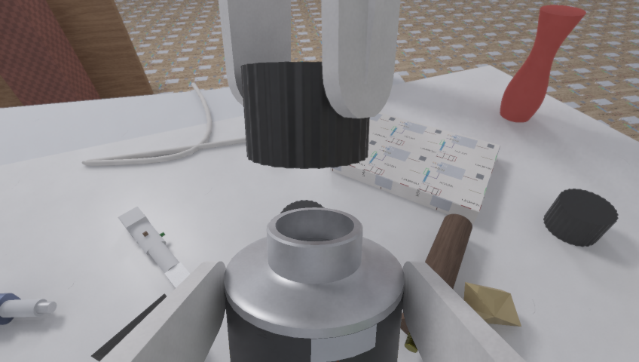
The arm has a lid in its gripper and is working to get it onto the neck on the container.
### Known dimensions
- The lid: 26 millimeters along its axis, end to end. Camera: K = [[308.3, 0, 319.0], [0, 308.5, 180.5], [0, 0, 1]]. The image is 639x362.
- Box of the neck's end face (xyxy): [268, 207, 361, 244]
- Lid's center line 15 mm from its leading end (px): (307, 105)
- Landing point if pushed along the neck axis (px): (308, 224)

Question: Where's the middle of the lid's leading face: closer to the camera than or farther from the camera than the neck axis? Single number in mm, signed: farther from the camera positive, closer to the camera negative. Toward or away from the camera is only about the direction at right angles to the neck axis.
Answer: -1.0

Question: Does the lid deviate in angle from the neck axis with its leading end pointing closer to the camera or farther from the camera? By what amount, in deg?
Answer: 1° farther

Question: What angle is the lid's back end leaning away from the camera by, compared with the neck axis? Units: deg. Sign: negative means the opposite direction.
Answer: -1
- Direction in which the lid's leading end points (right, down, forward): [0.00, 0.96, 0.29]
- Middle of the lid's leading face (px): (307, 154)
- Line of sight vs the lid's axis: 78°
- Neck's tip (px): (314, 223)
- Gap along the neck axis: 24.1 mm
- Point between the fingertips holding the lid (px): (303, 112)
